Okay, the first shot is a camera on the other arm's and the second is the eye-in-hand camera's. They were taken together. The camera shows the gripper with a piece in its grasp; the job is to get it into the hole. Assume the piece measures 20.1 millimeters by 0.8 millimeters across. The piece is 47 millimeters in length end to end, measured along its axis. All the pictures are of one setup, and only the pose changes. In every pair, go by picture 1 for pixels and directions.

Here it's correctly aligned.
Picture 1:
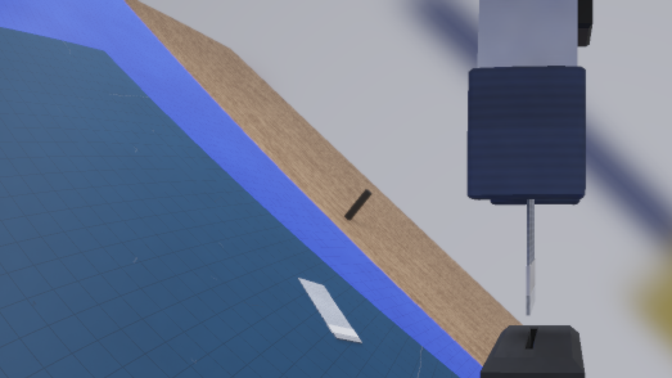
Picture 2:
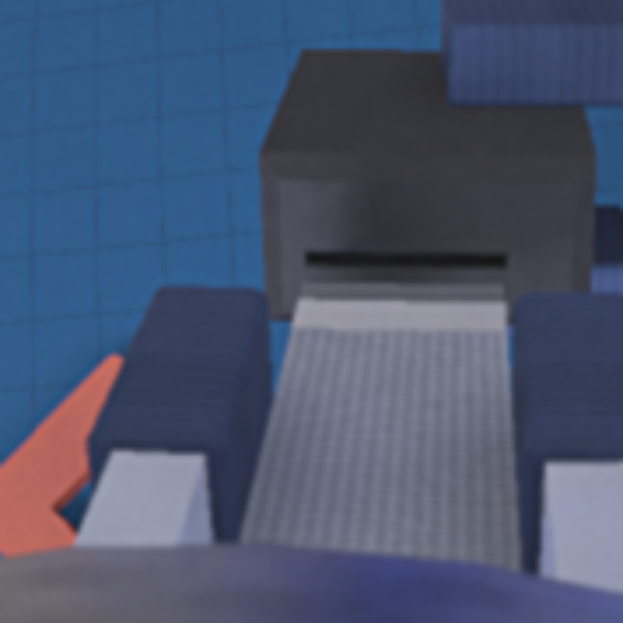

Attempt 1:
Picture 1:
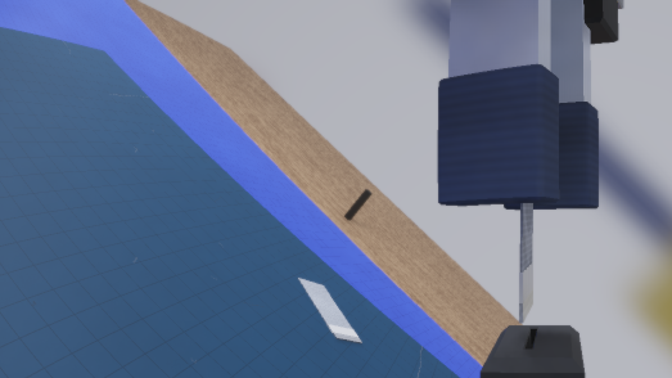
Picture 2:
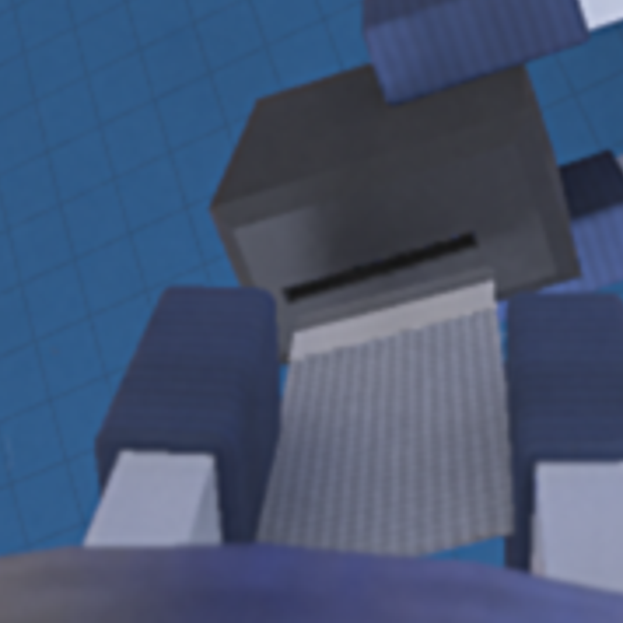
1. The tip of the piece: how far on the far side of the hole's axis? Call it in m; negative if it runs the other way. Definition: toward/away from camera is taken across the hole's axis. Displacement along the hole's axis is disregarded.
-0.0015
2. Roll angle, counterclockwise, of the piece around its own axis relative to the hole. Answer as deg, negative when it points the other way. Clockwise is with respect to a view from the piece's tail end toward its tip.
-2
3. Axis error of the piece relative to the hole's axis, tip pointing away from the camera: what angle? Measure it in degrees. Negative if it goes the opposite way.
1
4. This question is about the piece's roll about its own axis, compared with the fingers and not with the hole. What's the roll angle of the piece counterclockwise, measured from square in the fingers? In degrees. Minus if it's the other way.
16
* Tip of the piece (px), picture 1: (526, 313)
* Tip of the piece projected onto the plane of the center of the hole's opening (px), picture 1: (526, 338)

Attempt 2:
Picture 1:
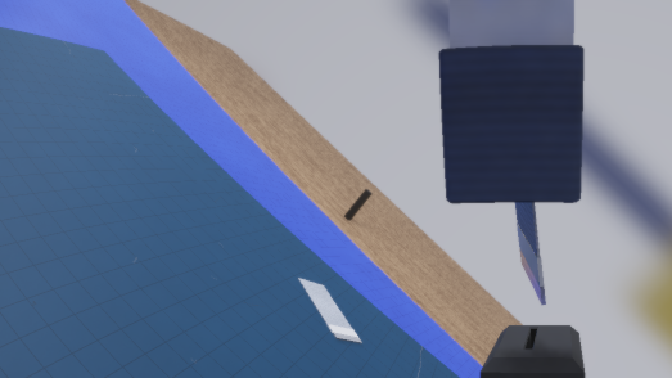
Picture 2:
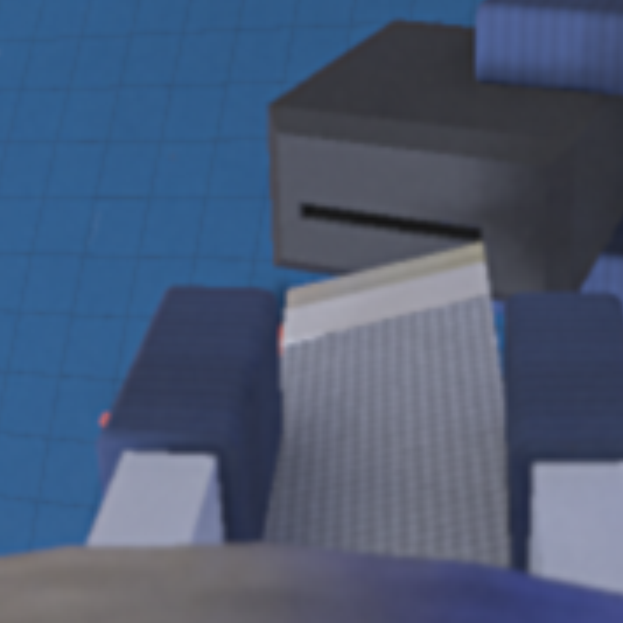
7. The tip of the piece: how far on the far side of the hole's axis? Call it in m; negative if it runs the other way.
-0.0044
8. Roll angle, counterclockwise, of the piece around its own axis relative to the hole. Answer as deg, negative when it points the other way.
15
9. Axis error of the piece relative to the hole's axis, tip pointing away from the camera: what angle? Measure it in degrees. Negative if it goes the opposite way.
21
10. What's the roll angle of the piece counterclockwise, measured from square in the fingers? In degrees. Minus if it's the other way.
15
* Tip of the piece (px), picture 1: (532, 282)
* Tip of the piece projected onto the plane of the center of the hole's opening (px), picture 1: (533, 341)

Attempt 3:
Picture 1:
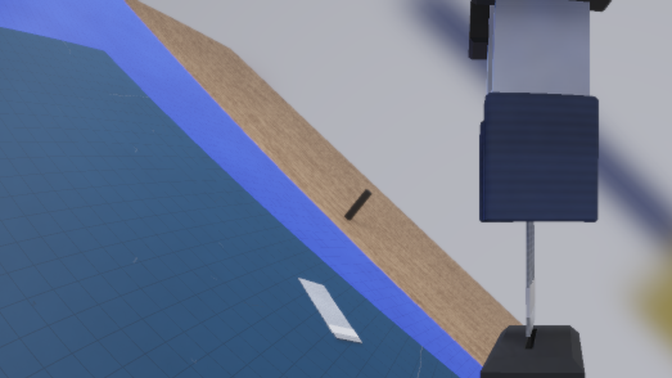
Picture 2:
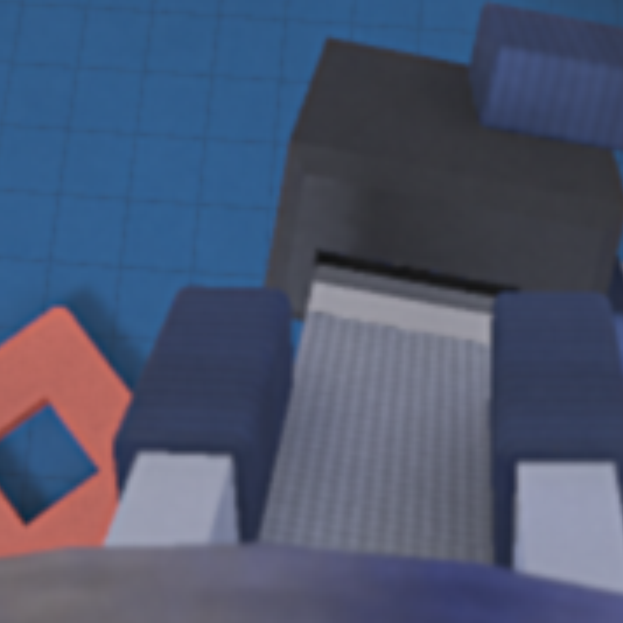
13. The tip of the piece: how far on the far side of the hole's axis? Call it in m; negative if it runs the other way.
0.0001
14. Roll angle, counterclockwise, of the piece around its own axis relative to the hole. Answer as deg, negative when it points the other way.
0
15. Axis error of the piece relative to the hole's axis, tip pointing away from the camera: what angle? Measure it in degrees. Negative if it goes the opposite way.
0
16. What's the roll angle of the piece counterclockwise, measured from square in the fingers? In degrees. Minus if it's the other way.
-11
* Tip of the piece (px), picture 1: (531, 327)
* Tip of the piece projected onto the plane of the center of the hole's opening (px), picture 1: (531, 337)

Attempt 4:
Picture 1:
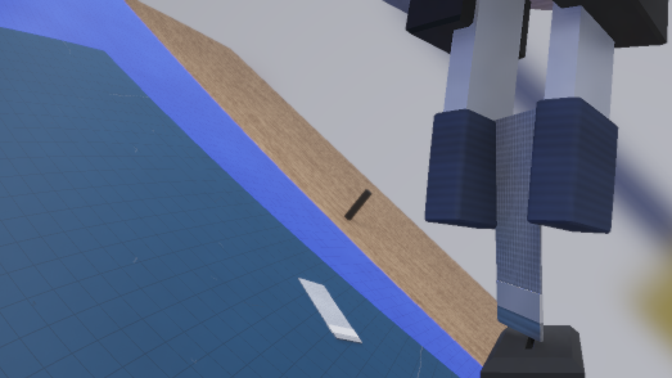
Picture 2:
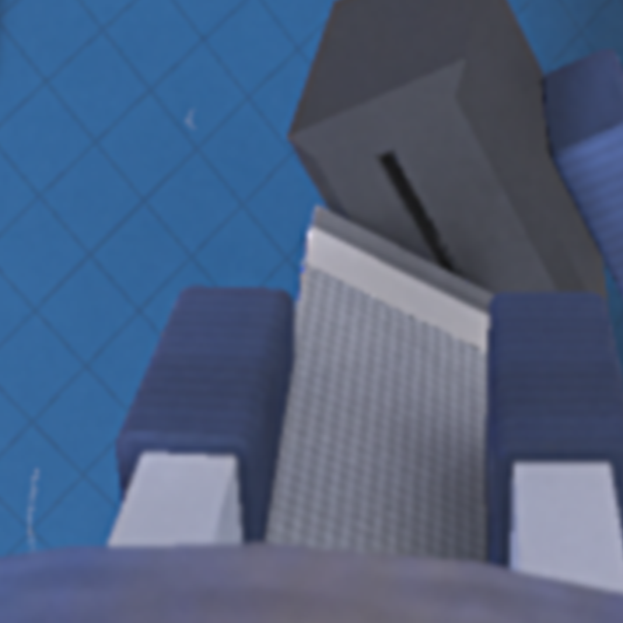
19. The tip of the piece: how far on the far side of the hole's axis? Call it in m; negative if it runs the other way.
0.0007
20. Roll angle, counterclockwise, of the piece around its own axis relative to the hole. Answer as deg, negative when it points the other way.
33
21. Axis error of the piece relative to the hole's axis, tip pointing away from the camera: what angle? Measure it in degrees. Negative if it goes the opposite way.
4
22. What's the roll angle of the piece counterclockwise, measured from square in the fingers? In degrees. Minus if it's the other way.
-31
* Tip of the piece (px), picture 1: (518, 330)
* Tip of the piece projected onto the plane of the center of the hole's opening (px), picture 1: (519, 336)

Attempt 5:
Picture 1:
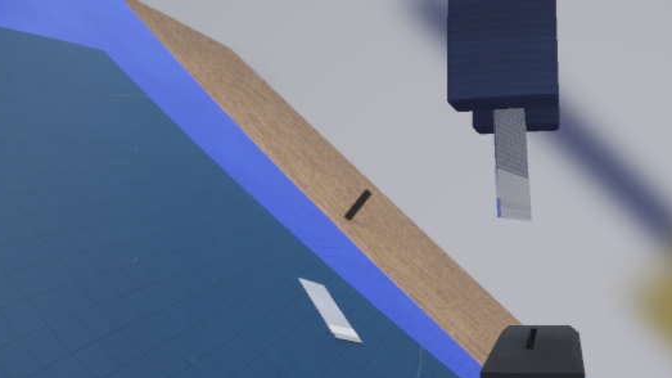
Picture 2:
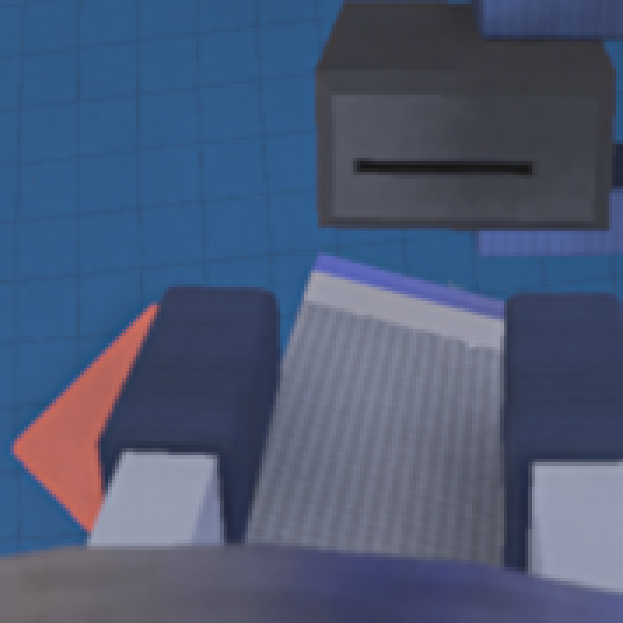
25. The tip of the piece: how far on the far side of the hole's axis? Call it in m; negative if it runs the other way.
0.0029
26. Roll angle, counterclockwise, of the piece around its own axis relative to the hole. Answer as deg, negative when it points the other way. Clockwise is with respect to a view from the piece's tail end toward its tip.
-14
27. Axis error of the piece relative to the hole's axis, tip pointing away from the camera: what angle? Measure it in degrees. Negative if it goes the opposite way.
-3
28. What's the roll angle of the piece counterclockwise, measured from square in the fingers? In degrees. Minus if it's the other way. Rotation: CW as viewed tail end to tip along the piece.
-14
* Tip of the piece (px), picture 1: (515, 219)
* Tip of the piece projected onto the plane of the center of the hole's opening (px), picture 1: (517, 334)
